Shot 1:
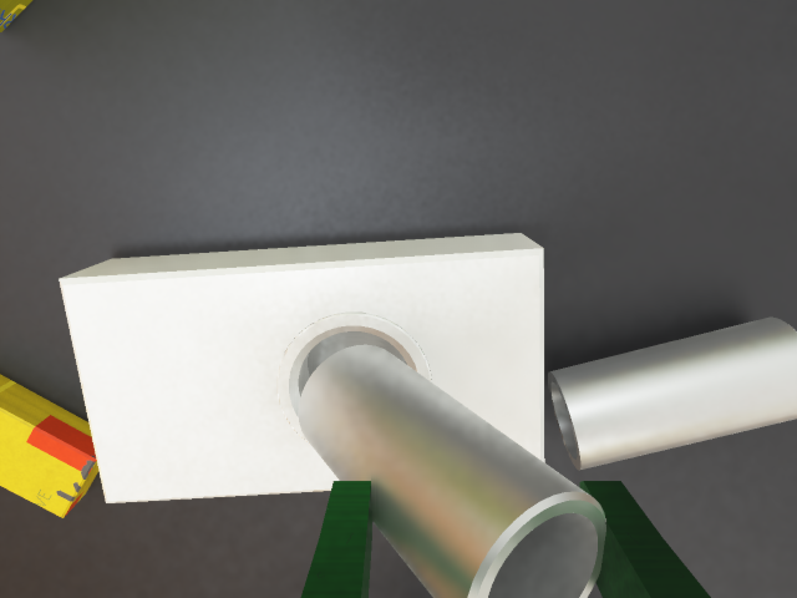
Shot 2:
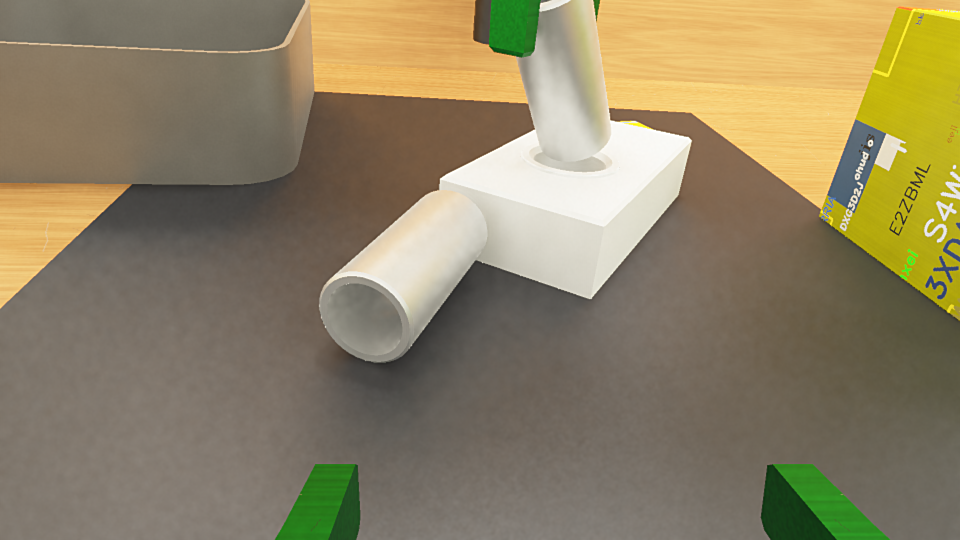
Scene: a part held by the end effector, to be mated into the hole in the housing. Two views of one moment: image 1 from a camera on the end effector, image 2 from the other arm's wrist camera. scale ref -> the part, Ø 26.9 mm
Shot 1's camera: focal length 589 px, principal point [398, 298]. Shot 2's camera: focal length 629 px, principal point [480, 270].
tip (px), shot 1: [354, 400]
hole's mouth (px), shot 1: [354, 388]
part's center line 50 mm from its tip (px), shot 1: [496, 534]
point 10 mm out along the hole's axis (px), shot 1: [351, 406]
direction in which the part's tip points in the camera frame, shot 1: [-0.51, -0.28, 0.82]
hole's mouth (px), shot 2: [570, 157]
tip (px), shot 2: [574, 135]
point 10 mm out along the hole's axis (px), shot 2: [574, 131]
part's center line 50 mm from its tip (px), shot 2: [550, 15]
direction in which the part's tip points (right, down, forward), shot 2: [0.27, 0.58, 0.77]
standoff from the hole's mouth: 8.7 mm
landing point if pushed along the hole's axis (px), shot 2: [571, 158]
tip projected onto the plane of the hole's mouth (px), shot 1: [357, 385]
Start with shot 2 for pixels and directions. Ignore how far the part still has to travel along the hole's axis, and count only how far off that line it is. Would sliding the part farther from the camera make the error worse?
No
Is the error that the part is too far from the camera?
No
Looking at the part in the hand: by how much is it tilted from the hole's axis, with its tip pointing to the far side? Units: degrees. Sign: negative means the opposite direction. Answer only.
27
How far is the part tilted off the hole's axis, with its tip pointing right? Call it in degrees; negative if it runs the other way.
15
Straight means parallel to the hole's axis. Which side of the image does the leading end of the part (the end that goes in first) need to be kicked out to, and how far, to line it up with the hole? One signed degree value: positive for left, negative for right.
15°
